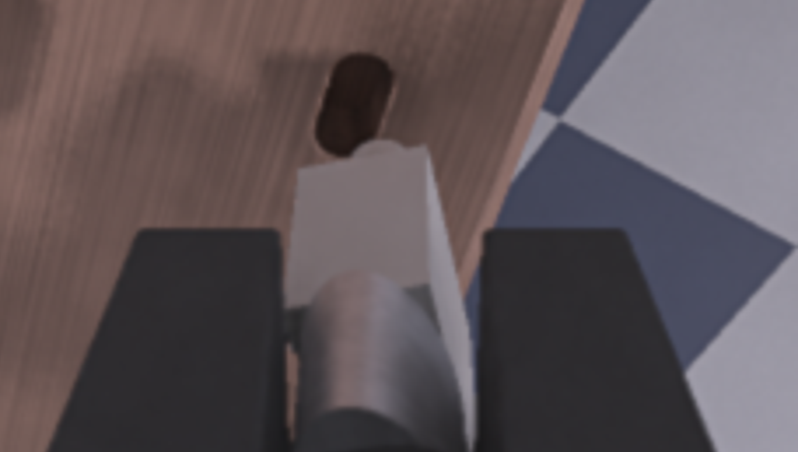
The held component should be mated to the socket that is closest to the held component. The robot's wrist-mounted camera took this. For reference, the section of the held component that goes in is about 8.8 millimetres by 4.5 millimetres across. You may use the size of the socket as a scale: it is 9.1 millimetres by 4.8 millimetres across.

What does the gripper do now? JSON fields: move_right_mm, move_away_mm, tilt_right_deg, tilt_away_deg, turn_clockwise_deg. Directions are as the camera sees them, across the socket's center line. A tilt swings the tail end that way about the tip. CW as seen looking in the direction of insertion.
{"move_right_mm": -2.7, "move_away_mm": -3.4, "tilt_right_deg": 1, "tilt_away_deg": 0, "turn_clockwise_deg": 29}
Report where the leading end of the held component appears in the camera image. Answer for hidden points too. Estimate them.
[387, 189]
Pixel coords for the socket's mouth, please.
[353, 108]
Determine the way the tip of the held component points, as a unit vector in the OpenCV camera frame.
[0.01, -0.51, 0.86]
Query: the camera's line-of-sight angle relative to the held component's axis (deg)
30
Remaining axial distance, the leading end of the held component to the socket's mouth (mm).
6.2 mm
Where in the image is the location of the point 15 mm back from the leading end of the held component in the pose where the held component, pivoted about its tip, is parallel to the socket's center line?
[388, 305]
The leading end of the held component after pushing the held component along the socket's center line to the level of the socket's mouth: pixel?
[387, 148]
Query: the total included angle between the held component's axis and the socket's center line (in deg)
1
